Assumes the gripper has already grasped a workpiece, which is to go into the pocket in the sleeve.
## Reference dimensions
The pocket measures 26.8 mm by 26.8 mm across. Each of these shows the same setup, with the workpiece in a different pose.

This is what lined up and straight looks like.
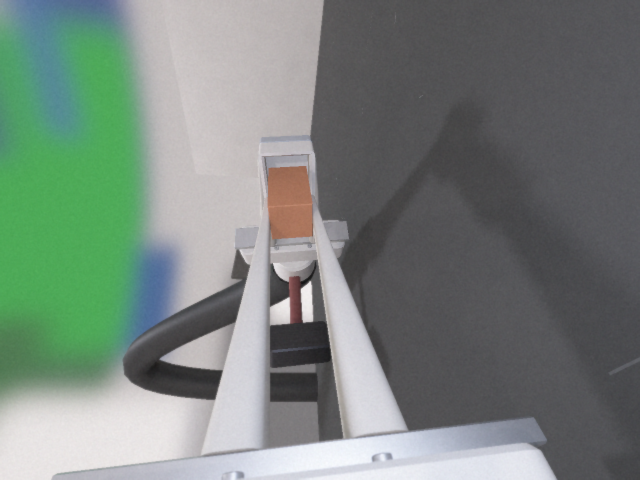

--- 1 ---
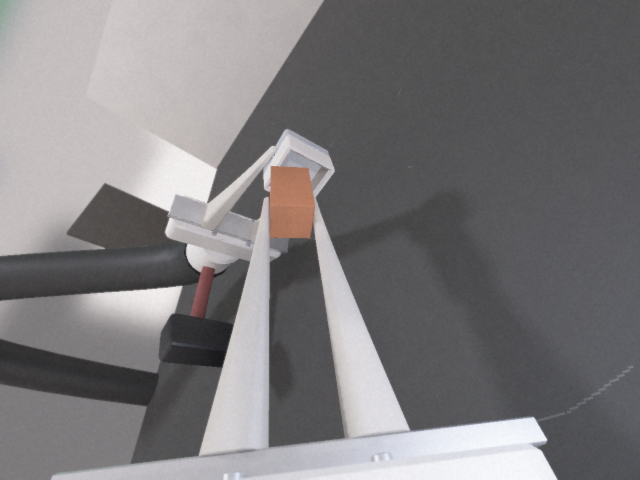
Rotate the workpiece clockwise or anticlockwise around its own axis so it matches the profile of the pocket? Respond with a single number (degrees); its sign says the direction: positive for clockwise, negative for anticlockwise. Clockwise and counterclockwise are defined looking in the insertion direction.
26

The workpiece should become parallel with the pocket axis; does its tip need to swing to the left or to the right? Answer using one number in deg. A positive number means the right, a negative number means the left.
-2

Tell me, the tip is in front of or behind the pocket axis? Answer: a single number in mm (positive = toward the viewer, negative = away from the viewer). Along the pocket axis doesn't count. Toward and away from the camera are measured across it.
0.8

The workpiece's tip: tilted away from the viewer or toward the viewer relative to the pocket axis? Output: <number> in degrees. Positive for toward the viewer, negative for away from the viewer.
-2
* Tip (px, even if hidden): (288, 182)

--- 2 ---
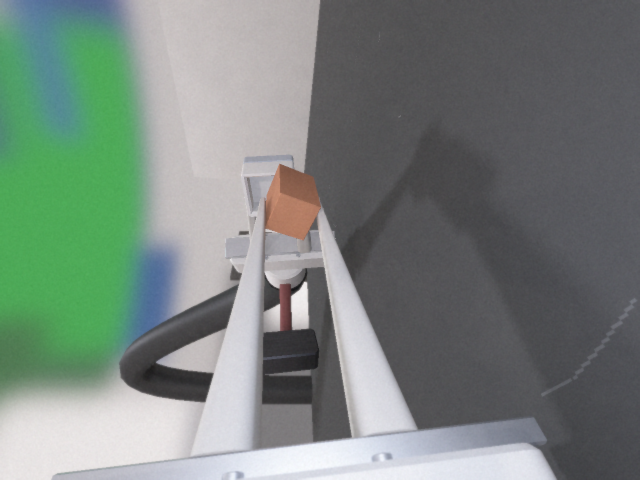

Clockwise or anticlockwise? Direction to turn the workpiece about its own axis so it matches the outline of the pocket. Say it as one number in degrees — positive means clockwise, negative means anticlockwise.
-26

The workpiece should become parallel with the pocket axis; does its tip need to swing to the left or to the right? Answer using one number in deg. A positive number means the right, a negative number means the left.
0

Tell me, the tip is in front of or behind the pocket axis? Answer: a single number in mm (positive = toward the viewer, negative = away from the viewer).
11.6

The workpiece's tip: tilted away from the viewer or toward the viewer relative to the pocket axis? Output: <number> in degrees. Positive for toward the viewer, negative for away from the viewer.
-7
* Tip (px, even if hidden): (289, 185)

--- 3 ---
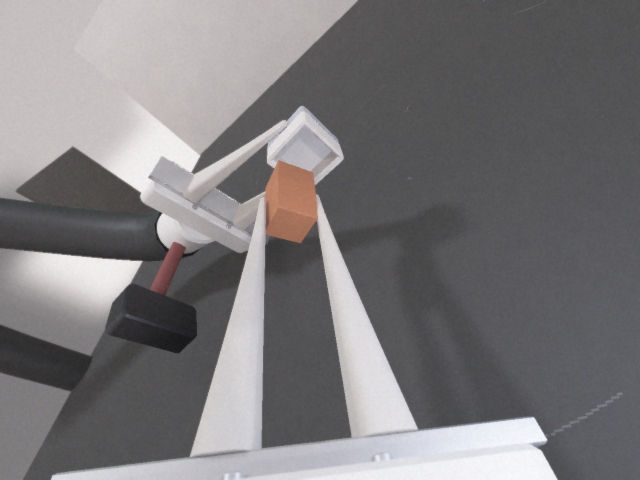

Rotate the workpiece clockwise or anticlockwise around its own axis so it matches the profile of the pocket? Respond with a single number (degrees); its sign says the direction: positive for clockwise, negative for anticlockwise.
19

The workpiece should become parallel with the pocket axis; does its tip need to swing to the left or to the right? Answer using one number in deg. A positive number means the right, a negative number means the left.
-2

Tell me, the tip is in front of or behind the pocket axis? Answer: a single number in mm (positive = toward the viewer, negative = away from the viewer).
-10.7

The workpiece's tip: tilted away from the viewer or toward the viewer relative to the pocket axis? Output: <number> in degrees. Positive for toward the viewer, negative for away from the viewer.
6
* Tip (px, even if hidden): (289, 179)

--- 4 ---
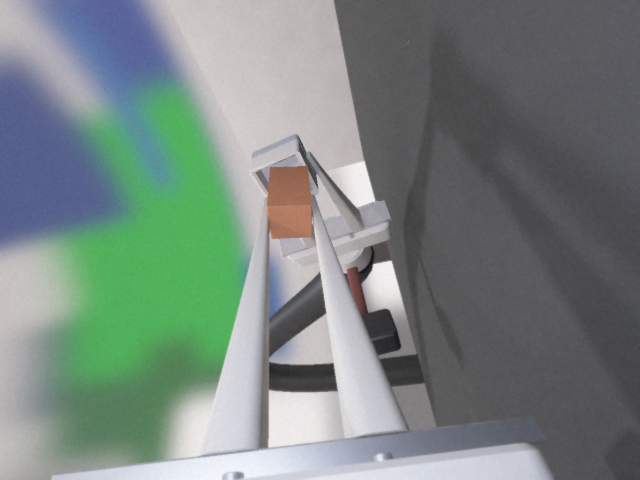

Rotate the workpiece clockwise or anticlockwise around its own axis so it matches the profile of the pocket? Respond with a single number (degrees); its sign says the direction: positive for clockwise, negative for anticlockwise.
-22

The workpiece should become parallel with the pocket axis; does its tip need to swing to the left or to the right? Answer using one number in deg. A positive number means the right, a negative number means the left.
0

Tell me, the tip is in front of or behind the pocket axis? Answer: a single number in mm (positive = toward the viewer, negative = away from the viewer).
2.2

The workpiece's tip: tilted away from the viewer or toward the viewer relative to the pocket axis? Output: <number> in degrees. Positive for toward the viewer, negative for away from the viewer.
0
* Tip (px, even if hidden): (290, 182)

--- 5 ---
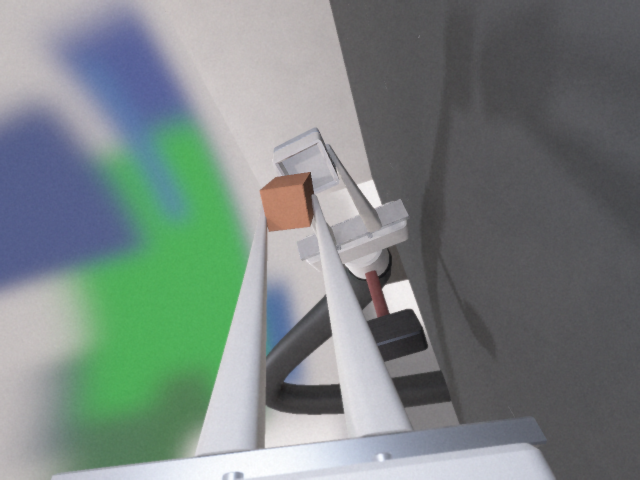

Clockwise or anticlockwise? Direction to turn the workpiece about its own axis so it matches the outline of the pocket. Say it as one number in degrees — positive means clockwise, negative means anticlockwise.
-16

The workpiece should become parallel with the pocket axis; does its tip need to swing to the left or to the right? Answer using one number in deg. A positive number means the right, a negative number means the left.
-8

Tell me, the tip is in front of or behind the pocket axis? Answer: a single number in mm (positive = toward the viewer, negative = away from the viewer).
-6.7

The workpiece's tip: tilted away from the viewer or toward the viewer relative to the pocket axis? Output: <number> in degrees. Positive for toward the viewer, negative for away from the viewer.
-17
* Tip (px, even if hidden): (296, 192)

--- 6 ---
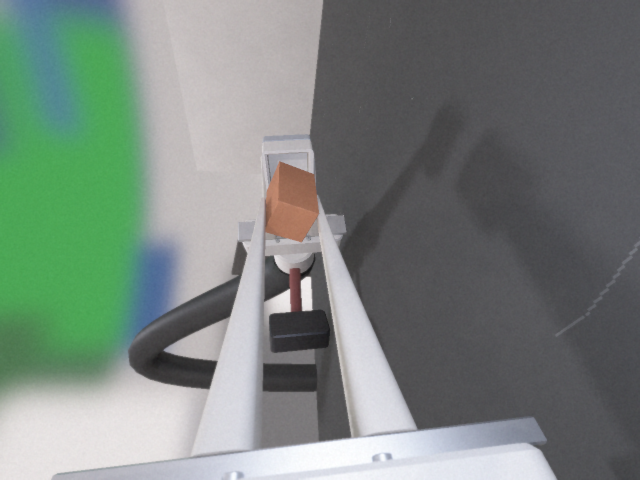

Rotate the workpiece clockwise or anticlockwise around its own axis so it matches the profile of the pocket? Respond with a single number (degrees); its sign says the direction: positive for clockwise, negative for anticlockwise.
-25

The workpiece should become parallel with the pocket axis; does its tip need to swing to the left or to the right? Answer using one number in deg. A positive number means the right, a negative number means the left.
-2

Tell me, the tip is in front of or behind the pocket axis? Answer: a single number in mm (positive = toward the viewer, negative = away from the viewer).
7.0

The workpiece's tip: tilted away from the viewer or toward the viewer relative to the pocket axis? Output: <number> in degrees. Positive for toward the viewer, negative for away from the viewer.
1
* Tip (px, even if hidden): (290, 182)

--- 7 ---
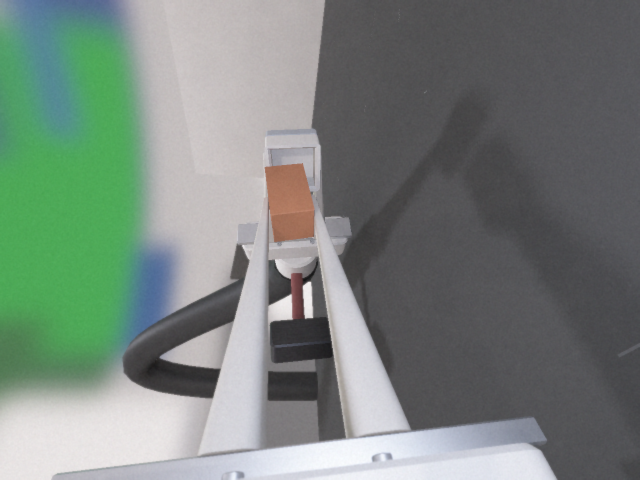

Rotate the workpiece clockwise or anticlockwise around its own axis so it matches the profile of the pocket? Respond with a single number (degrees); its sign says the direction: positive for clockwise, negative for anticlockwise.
0

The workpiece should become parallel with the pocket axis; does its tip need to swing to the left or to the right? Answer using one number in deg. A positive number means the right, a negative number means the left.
4

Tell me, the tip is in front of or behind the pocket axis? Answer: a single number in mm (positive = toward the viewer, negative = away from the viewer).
-0.2

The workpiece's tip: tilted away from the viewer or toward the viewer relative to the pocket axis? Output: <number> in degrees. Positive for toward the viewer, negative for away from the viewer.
9
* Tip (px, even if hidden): (284, 179)
